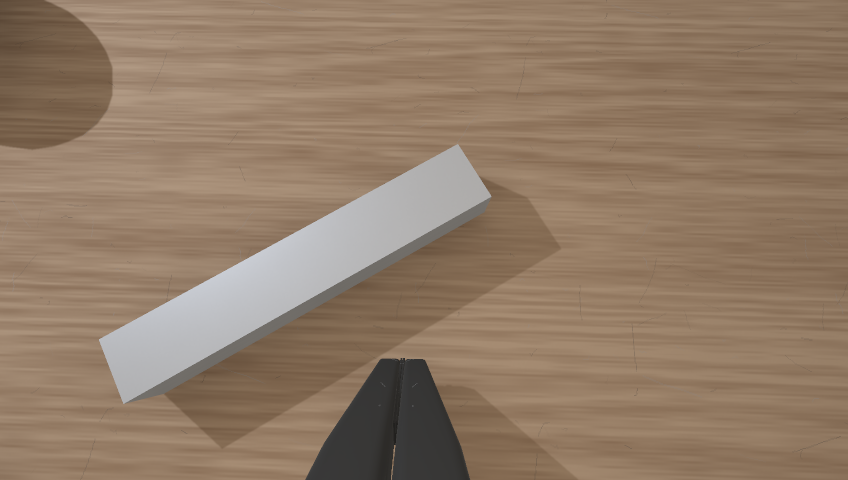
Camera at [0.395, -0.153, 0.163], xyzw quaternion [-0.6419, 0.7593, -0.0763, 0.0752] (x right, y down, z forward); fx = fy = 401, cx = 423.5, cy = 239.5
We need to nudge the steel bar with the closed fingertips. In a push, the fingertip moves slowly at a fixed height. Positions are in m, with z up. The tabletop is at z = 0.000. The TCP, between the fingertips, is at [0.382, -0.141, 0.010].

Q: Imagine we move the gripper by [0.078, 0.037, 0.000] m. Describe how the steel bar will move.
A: It slides, and turns counterclockwise by about 35° (seen from above).
